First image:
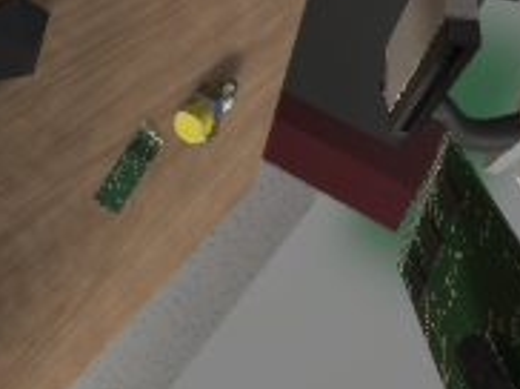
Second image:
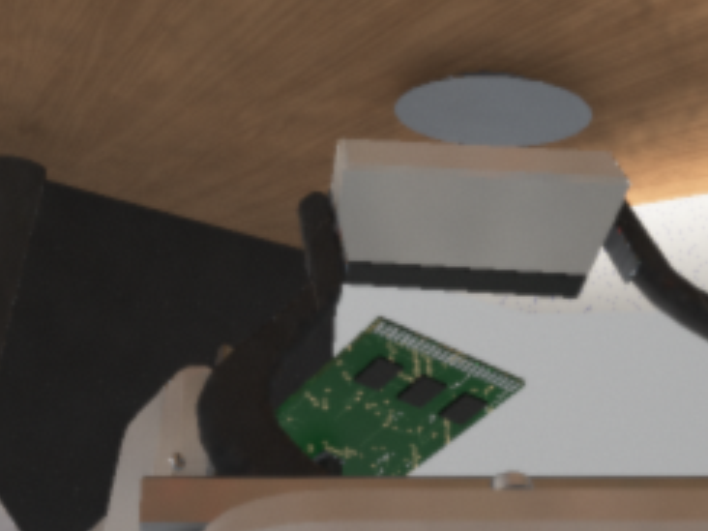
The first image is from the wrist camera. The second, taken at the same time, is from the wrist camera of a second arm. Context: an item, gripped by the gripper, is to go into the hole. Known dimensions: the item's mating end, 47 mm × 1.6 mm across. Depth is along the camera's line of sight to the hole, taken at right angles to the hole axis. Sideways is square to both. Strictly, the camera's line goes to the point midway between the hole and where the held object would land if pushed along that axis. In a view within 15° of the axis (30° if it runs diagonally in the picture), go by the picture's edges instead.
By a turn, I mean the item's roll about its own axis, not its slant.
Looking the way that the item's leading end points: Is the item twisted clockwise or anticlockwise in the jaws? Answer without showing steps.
clockwise

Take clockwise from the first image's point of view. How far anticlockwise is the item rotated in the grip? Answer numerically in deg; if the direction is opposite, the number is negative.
-9

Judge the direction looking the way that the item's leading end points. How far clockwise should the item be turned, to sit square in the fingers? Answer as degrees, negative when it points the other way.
-9

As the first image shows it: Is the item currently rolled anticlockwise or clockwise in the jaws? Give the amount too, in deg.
9° clockwise
